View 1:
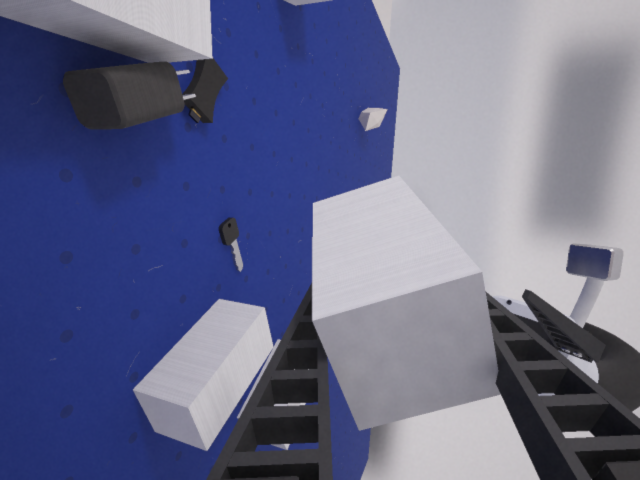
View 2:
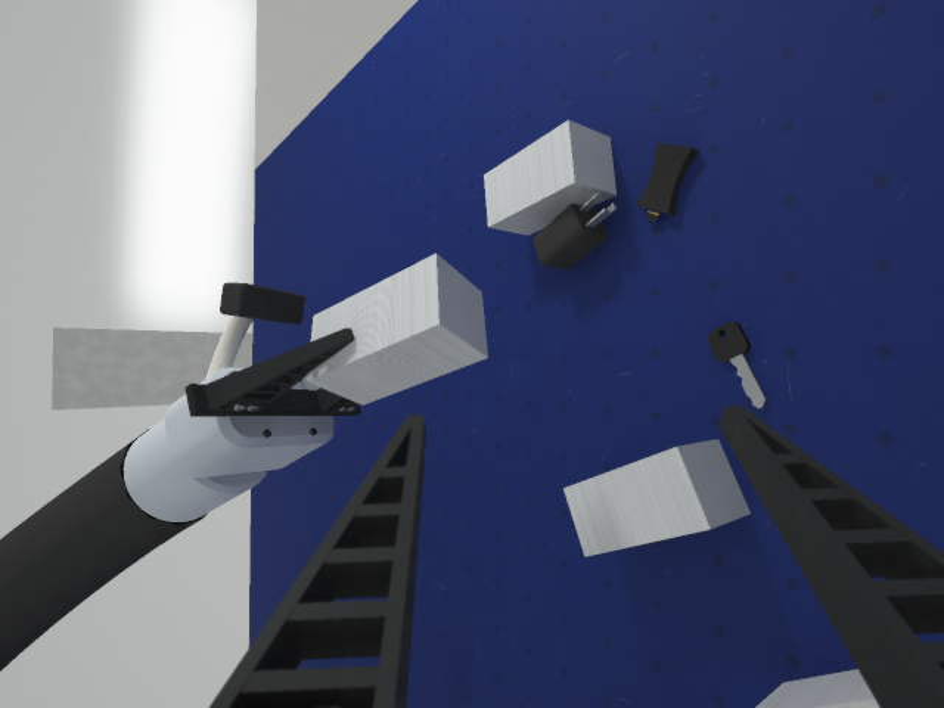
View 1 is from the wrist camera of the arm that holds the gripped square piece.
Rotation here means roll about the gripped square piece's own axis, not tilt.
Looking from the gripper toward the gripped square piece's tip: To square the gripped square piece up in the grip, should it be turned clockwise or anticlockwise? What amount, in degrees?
Clockwise, 17°
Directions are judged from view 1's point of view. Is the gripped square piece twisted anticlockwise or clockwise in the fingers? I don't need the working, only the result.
Anticlockwise
